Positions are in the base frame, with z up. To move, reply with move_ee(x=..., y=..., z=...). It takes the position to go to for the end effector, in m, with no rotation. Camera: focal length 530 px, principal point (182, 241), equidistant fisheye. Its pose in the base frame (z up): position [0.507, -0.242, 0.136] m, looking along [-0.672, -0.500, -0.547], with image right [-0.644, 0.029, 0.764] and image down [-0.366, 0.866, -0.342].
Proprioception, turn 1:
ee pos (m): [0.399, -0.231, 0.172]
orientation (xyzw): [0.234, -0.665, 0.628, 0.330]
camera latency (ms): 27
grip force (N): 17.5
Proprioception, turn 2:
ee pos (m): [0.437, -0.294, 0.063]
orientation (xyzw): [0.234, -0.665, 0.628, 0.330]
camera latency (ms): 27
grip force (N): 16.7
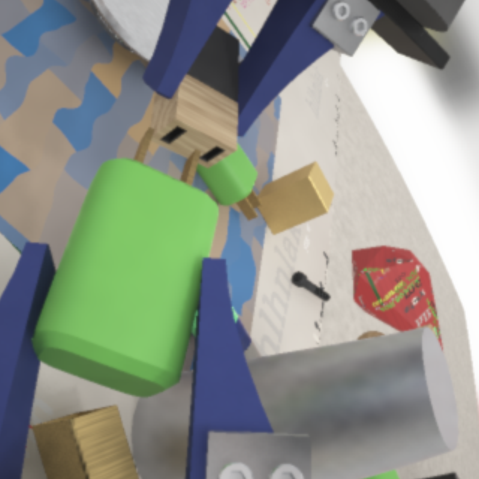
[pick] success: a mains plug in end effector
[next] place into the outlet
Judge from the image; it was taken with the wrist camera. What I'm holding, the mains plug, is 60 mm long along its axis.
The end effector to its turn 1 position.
move_ee(x=0.399, y=-0.231, z=0.172)
